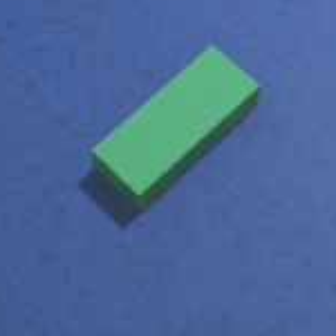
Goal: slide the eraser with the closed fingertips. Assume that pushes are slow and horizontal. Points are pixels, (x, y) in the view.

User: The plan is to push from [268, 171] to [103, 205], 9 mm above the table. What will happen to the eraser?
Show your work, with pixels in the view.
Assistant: In the view, it goes mostly left.
The center of mass is at [177, 125].
The push's line passes below the center of mass.
Pushing left, below the center of mass, turns it clockwise.
Answer: It slides, and turns clockwise by about 10° (seen from above).
